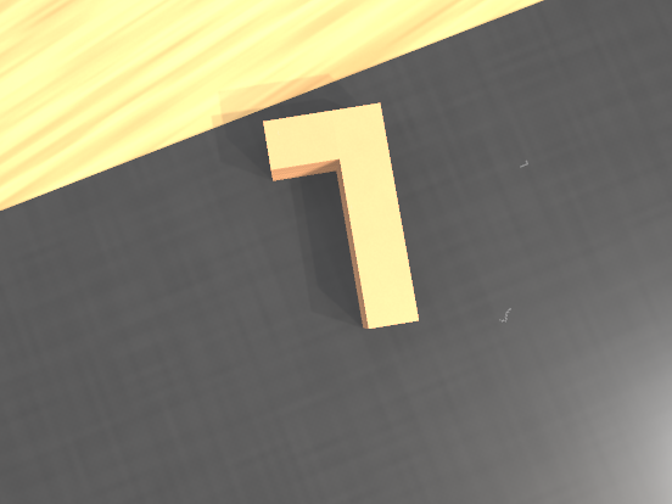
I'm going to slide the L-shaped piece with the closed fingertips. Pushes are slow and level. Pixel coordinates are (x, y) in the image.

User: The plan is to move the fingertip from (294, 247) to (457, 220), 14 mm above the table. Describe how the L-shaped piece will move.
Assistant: It slides, and turns counterclockwise by about 50° (seen from above).
